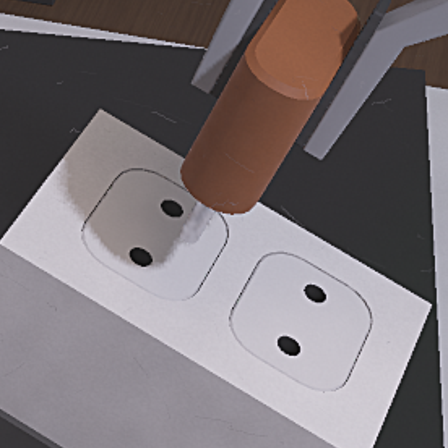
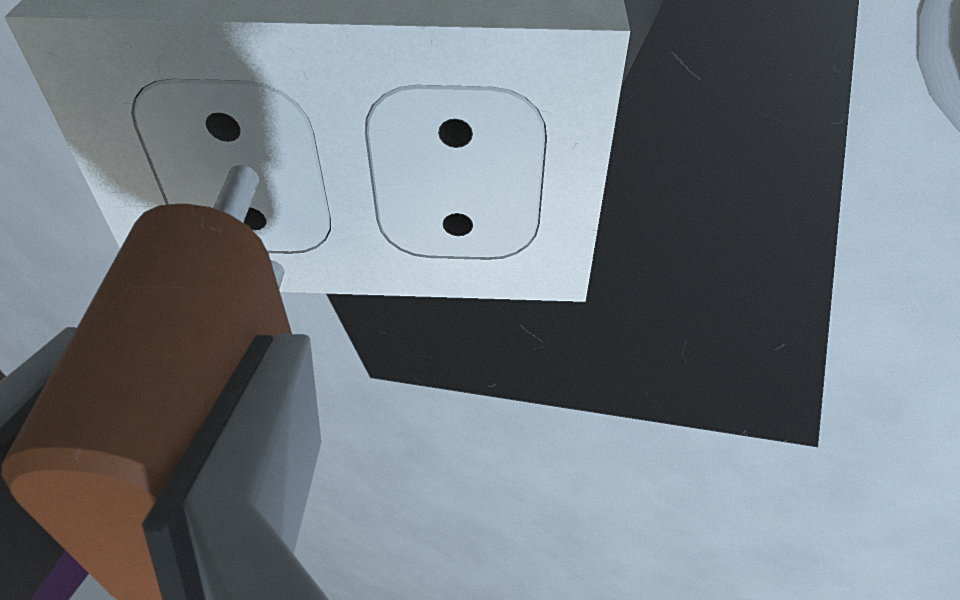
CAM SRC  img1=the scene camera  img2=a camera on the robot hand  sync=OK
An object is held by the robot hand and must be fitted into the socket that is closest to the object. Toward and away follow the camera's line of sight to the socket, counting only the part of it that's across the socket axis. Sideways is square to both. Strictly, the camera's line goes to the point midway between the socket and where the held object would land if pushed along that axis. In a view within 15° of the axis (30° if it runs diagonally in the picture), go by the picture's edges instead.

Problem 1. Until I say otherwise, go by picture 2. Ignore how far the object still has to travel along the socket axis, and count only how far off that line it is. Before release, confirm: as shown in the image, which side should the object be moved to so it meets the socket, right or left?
Left

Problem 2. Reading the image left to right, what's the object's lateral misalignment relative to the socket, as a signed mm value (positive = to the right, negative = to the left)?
+6 mm
